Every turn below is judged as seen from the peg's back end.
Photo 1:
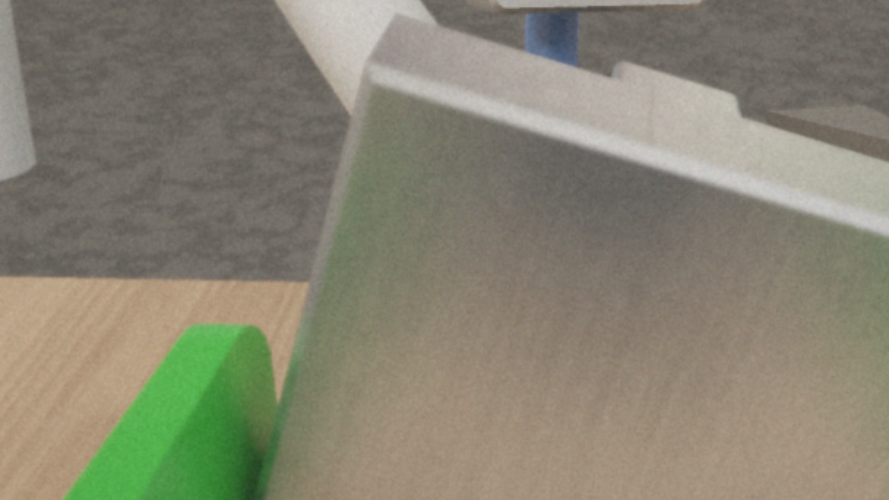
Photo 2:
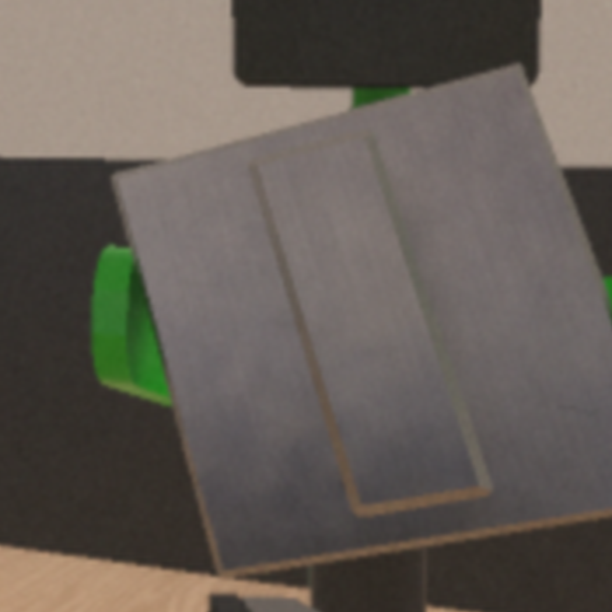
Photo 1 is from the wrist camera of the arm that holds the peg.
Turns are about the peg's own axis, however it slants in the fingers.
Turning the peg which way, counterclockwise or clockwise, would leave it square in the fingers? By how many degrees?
counterclockwise, 17 degrees
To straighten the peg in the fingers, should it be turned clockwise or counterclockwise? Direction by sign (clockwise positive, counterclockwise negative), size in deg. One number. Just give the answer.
-17
